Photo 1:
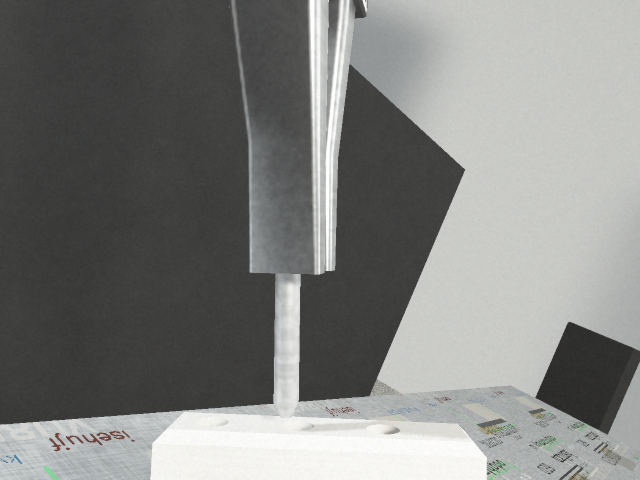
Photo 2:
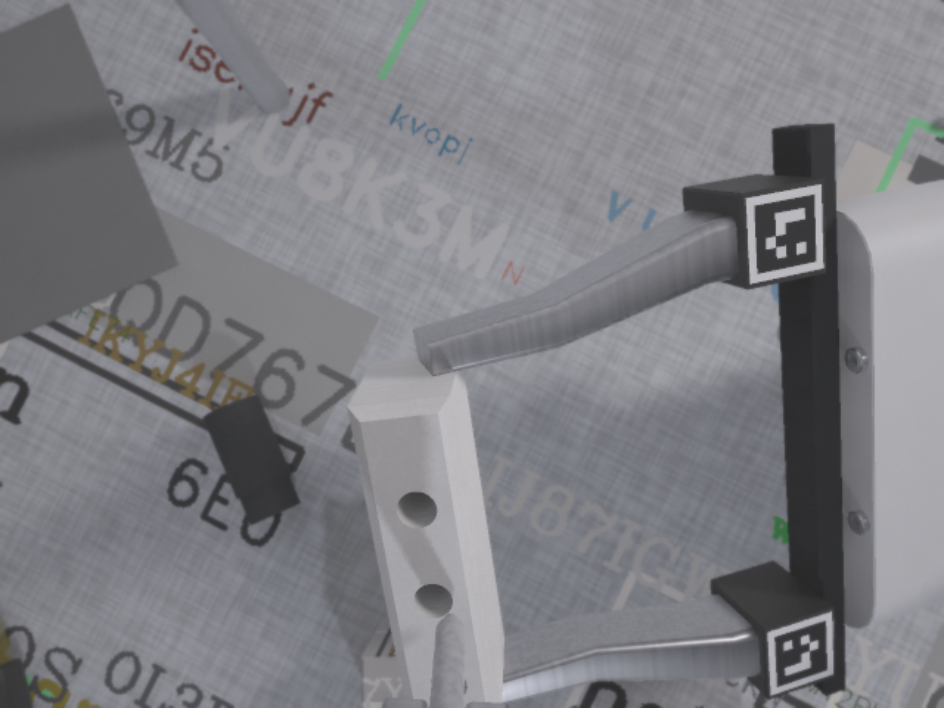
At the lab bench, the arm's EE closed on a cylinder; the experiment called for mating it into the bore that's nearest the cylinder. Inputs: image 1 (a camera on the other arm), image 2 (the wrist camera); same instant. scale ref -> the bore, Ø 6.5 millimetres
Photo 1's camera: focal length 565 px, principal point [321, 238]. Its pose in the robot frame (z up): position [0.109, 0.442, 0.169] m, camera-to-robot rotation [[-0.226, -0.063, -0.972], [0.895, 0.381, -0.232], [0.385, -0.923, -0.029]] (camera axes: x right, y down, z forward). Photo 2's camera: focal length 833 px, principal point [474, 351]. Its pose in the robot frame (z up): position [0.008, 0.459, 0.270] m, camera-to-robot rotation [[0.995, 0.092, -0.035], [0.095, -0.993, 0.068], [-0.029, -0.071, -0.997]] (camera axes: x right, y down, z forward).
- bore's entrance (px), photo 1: [297, 425]
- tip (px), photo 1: [285, 416]
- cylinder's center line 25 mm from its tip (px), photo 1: [287, 285]
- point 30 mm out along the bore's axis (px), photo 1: [303, 271]
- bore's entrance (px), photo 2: [433, 601]
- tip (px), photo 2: [451, 619]
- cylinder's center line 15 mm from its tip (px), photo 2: [447, 682]
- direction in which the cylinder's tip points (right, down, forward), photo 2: [0.01, -0.31, 0.95]
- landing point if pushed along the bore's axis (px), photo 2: [452, 610]
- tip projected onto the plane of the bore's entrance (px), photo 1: [285, 429]
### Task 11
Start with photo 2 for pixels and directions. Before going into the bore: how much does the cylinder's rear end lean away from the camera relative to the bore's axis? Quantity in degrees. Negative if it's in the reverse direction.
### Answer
1
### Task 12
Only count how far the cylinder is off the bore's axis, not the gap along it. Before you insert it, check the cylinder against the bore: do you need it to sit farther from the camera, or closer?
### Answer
Closer
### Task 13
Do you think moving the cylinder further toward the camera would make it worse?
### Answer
No
